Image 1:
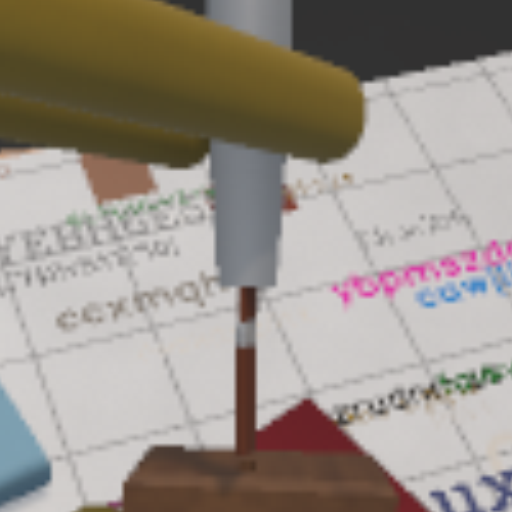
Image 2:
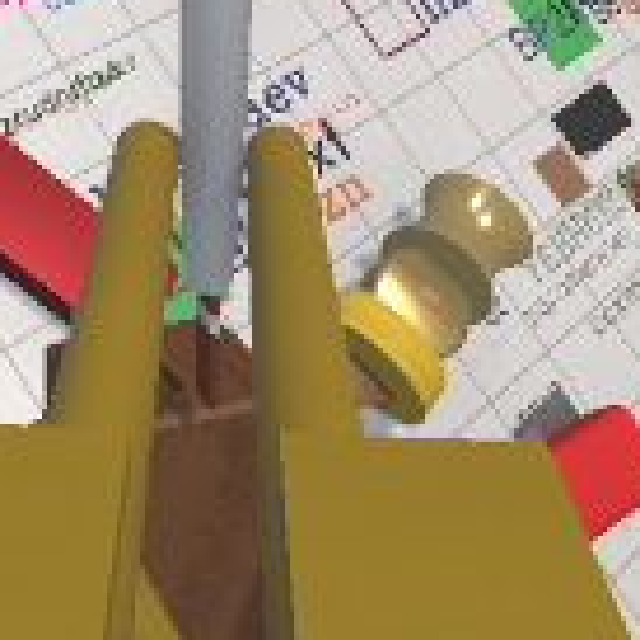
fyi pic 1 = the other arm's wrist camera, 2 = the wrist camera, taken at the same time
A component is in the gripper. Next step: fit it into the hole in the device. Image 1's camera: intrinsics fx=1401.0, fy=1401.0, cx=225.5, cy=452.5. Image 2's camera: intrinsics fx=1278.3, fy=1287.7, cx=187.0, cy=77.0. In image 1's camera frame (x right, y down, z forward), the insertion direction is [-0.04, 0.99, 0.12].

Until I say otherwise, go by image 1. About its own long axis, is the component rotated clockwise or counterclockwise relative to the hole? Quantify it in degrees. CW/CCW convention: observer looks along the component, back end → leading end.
Can't tell exactly from this view: probably between 33.0° clockwise and 1.0° counterclockwise. I'd look again from closer, or from another side.
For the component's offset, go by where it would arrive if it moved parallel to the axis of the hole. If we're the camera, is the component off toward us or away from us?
toward us
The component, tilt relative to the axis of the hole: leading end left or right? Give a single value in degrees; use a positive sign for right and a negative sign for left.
+1.9
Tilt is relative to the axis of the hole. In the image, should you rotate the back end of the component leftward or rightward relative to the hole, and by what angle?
Rightward, 1.9°
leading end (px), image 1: [245, 453]
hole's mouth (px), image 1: [246, 466]
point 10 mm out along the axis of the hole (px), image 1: [250, 378]
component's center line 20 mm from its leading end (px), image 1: [247, 261]
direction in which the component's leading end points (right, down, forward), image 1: [-0.01, 0.99, 0.11]
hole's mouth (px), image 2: [170, 378]
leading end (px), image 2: [205, 398]
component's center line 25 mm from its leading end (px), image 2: [209, 227]
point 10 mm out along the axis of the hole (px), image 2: [173, 315]
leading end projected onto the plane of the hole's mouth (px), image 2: [204, 417]
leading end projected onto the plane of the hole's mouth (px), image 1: [244, 480]
